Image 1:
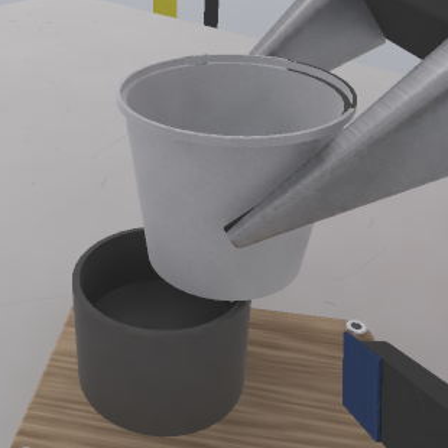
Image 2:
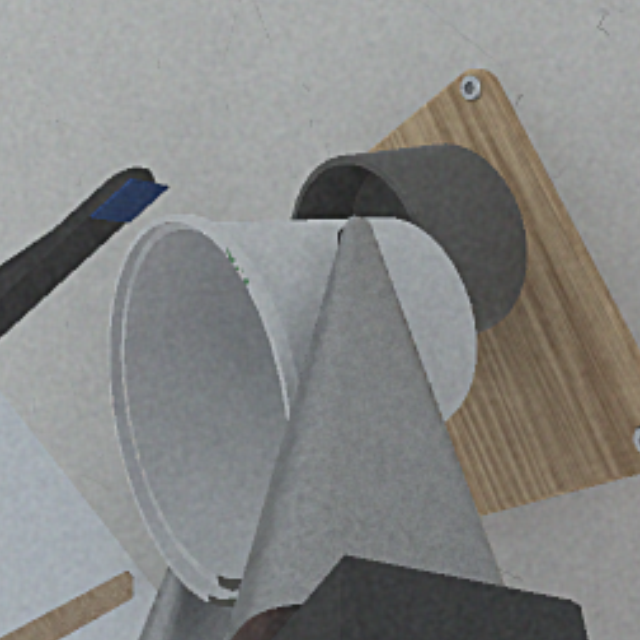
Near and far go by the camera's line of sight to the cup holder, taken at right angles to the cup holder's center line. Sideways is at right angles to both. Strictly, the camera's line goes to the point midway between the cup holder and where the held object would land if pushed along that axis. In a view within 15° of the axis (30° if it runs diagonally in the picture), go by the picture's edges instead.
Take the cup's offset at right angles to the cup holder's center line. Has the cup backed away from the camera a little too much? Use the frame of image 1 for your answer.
Yes
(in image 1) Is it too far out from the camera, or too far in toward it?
Too far out from the camera, 7.9 mm.
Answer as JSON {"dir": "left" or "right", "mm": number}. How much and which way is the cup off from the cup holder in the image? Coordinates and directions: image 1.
{"dir": "right", "mm": 16.1}
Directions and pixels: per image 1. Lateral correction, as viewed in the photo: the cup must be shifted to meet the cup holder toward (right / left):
Left
